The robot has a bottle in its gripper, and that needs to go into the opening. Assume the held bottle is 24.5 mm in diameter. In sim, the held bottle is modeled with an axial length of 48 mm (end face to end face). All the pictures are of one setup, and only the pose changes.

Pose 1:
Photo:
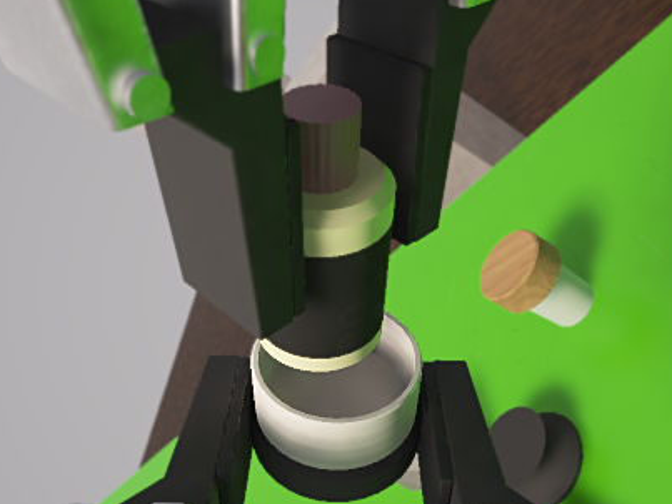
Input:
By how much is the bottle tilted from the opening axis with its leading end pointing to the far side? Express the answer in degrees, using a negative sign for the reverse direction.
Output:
2
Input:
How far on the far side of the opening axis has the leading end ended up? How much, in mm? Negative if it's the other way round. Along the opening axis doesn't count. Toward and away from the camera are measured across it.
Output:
4.4

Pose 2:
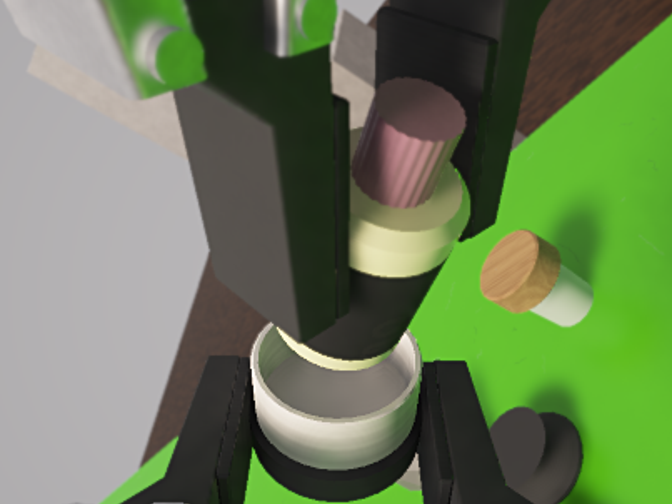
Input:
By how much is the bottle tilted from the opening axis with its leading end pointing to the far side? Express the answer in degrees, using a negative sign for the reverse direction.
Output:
13
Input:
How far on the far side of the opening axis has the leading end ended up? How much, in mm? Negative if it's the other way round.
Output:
0.0

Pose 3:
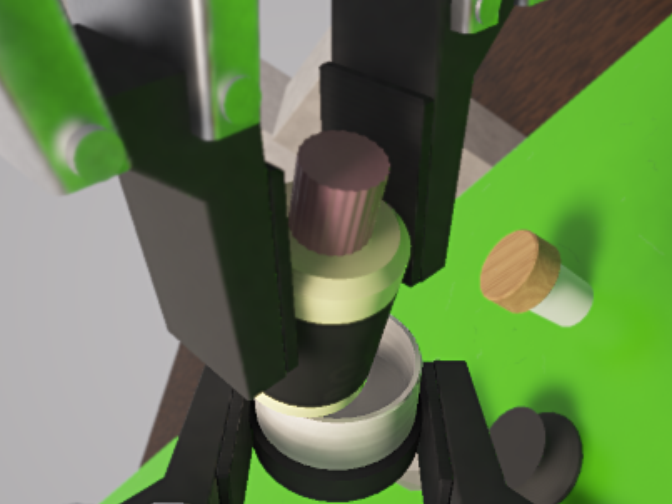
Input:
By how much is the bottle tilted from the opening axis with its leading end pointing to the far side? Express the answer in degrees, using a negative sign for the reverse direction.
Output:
9
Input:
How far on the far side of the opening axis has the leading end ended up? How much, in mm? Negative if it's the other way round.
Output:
-5.0

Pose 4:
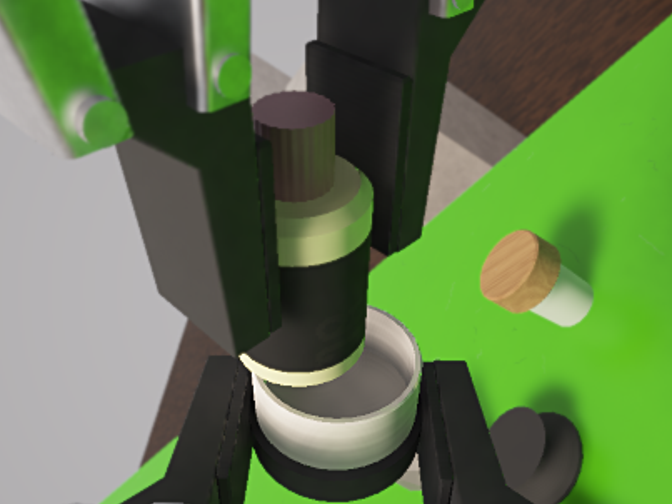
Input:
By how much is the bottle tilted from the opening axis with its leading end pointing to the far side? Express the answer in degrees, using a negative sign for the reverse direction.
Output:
0
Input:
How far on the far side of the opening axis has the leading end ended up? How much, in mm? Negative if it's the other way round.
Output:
0.5

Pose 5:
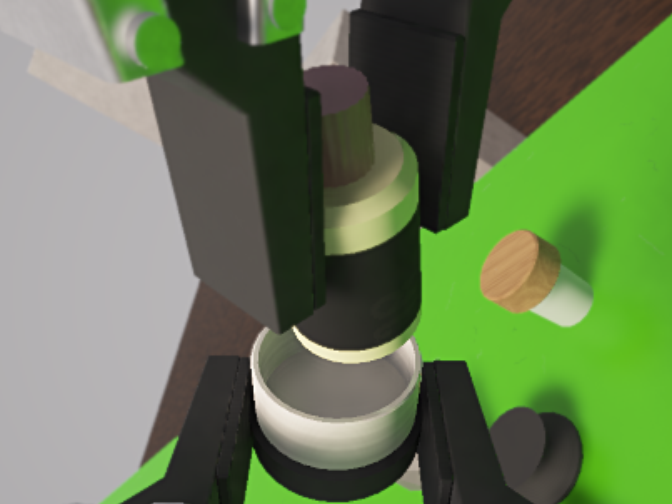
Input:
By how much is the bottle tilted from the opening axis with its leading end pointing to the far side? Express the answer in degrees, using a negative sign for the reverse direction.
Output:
8
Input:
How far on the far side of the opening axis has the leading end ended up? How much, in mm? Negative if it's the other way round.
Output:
2.5

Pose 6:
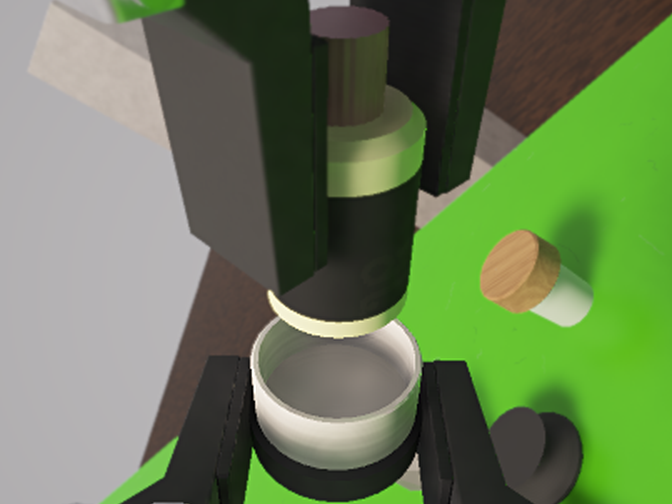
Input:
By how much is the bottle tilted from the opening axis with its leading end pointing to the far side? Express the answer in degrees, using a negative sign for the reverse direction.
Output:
0
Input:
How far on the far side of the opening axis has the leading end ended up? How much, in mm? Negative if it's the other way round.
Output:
0.0

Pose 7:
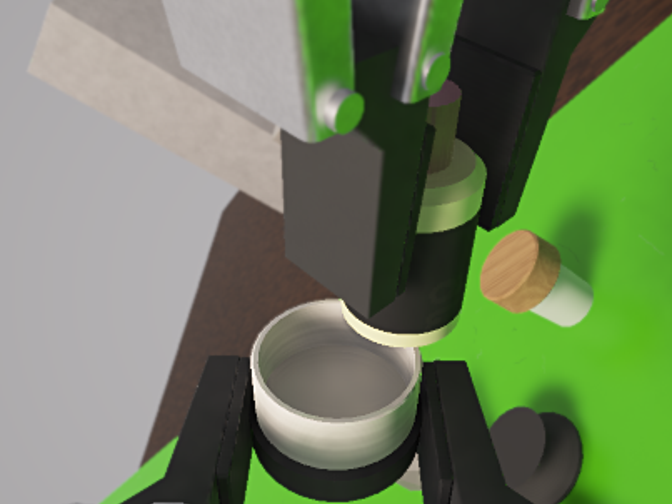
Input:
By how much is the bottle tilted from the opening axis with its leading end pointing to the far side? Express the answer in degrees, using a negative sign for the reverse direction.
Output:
0
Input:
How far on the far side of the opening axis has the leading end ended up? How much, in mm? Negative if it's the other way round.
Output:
13.5

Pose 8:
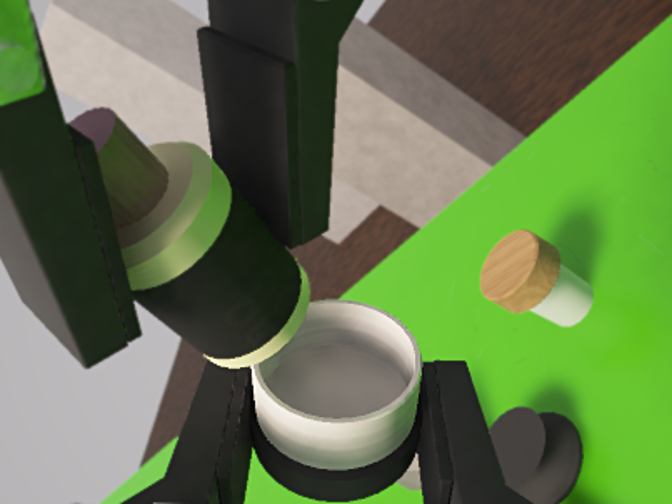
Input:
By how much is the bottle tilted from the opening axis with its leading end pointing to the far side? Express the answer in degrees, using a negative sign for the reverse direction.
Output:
13
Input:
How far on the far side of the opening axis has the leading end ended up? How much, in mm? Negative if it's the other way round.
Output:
4.3
